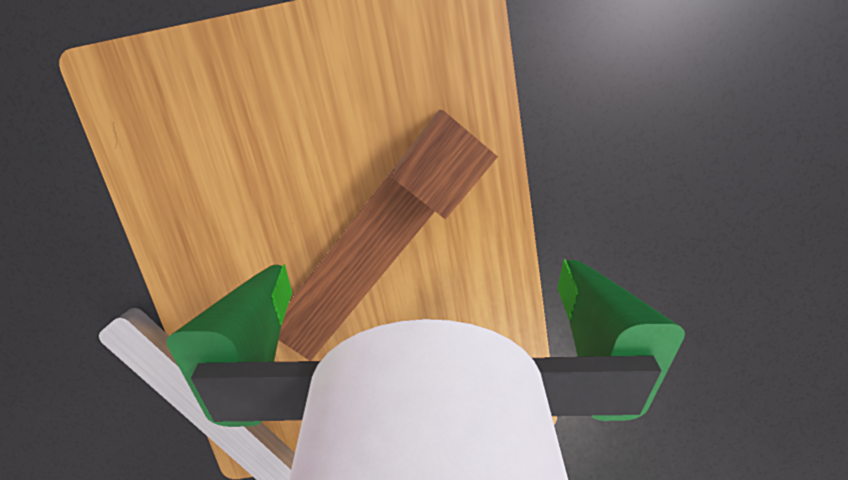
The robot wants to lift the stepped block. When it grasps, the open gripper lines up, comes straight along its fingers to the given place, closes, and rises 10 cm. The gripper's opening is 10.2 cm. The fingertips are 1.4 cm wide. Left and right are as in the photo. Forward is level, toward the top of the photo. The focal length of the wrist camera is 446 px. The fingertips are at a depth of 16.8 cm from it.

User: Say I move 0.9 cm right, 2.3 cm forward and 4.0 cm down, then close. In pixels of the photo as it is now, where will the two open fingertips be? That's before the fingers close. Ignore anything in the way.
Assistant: (329, 198) and (557, 194)

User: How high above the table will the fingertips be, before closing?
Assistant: 2.9 cm

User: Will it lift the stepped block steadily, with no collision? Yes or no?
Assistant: No
